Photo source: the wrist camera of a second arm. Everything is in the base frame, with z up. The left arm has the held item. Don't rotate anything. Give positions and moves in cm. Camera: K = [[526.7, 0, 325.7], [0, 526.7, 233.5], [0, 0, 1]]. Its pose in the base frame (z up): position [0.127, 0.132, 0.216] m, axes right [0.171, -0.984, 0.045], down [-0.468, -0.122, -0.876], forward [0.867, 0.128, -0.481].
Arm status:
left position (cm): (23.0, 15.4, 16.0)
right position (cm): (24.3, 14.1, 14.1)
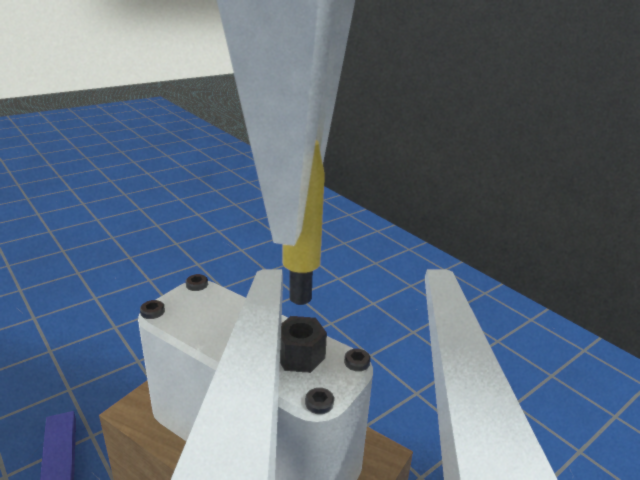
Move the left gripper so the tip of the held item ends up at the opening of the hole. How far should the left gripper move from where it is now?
(0.1, 0.0, -1.0)
